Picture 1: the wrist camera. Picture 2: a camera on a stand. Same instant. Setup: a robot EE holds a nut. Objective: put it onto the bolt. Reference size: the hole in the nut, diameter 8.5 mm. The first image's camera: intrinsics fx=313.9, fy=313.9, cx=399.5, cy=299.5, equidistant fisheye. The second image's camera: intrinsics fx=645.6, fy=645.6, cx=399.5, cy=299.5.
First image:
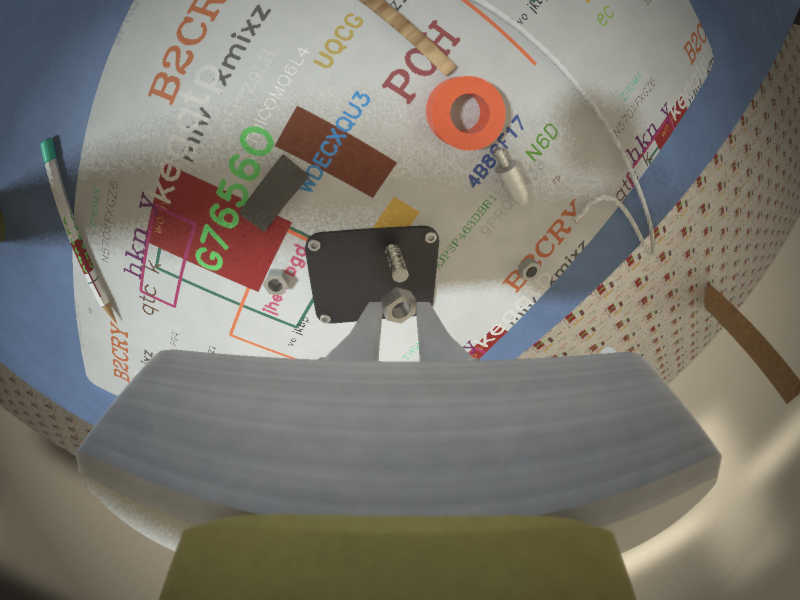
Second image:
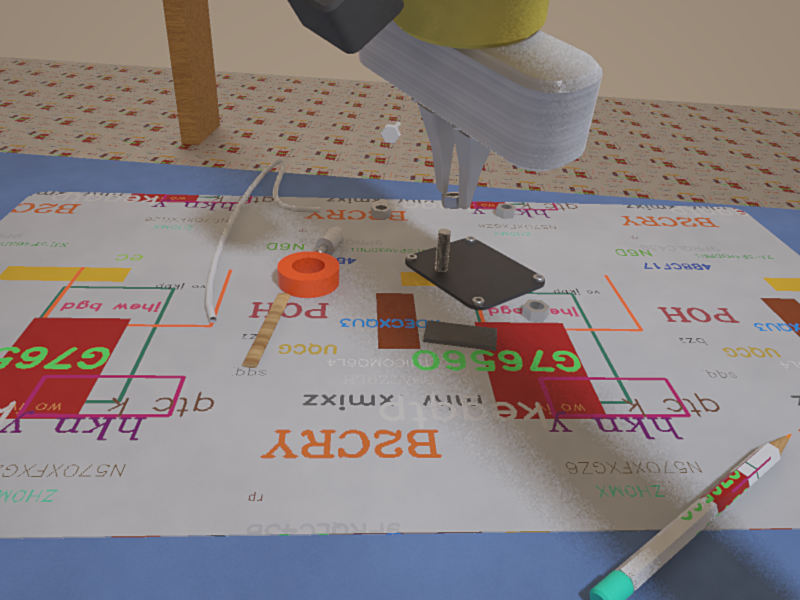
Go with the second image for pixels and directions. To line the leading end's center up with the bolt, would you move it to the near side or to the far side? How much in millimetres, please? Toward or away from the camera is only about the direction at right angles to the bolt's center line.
3.0 mm to the far side

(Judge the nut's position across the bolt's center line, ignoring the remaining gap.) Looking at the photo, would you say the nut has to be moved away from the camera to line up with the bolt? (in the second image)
Yes

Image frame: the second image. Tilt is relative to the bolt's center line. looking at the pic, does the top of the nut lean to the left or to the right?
left

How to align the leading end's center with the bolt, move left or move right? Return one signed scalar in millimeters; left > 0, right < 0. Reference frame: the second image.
+4.1

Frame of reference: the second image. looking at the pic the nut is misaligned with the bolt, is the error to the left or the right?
to the right

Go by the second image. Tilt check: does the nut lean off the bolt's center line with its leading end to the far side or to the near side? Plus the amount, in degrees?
9° to the near side
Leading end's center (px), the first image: [395, 300]
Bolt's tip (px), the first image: [400, 275]
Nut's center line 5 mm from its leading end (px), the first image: [400, 307]
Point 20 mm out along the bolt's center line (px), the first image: [408, 301]
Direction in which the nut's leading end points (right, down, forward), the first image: [-0.35, -0.59, 0.73]
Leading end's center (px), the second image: [453, 206]
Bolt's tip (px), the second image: [444, 231]
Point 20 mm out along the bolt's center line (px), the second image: [447, 199]
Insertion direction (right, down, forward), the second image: [-0.05, 0.85, 0.52]
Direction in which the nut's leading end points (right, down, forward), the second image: [0.05, 0.93, 0.38]
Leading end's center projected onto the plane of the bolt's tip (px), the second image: [451, 233]
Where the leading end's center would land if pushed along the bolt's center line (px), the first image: [390, 278]

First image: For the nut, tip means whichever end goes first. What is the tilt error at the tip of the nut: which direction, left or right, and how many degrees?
Left, 10°

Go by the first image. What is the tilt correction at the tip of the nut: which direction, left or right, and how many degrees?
Right, 10°
